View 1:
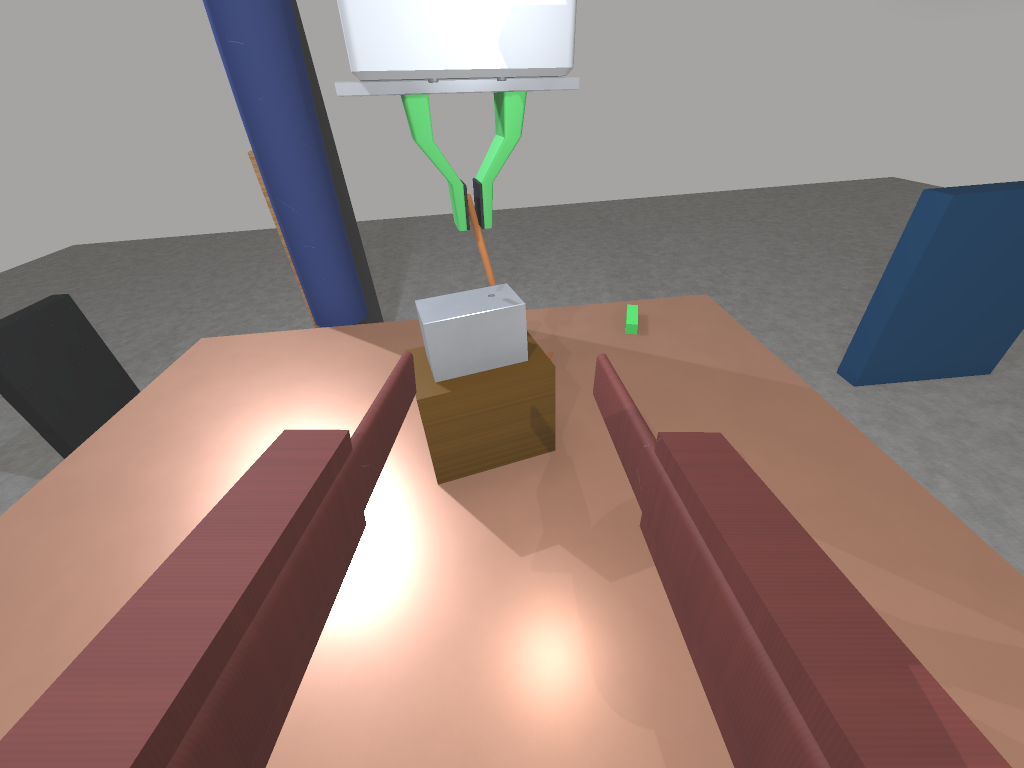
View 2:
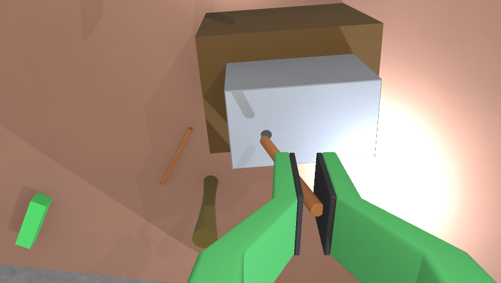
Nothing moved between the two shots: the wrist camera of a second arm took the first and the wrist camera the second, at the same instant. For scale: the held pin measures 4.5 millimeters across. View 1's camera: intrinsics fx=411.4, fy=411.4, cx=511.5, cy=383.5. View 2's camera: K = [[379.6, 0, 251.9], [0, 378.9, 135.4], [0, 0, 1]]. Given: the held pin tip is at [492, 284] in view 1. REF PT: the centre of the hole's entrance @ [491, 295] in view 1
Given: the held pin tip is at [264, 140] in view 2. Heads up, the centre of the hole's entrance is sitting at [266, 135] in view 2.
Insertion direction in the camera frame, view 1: [0.06, 0.81, 0.58]
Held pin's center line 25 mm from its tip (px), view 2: [281, 162]
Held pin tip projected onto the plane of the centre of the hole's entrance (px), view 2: [263, 131]
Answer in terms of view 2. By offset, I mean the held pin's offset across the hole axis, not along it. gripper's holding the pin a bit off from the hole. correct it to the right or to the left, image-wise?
to the right
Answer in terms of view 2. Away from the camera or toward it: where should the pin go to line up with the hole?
Away from it
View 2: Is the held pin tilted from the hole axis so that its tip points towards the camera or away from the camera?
Away
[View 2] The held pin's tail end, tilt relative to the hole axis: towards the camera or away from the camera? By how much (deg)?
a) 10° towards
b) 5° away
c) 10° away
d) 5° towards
d
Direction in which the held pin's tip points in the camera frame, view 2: [-0.23, -0.33, 0.92]
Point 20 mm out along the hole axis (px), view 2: [269, 155]
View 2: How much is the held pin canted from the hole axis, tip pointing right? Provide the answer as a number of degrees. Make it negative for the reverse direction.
-12
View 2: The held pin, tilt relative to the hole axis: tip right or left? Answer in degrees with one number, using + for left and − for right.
12
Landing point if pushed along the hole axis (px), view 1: [493, 296]
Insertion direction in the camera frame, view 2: [-0.04, -0.44, 0.90]
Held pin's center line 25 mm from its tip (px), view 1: [483, 251]
